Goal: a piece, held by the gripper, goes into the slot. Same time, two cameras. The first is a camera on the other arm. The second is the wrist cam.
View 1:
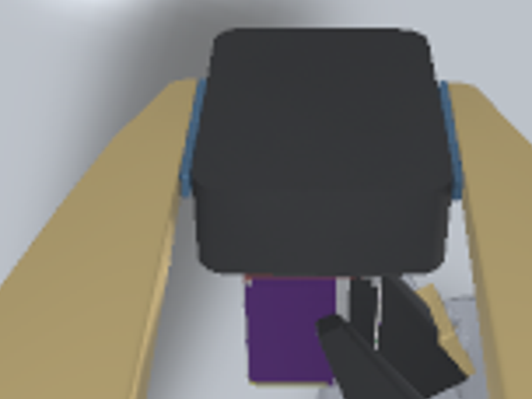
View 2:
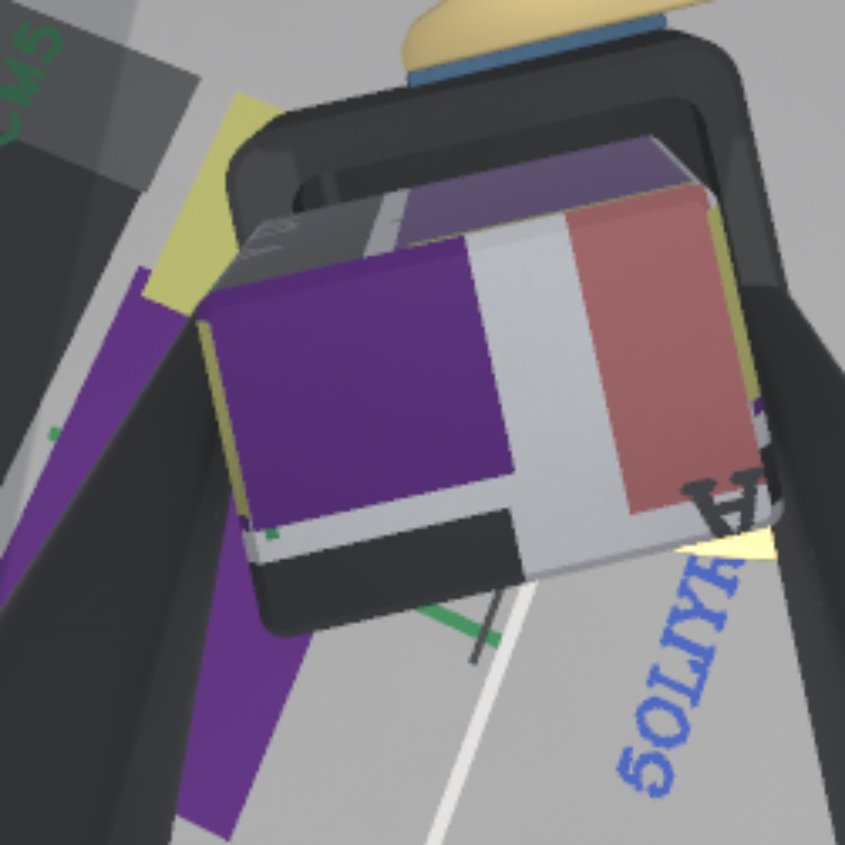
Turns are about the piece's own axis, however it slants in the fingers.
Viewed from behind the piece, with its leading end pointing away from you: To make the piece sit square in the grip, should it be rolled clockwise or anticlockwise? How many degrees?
11.4 deg clockwise
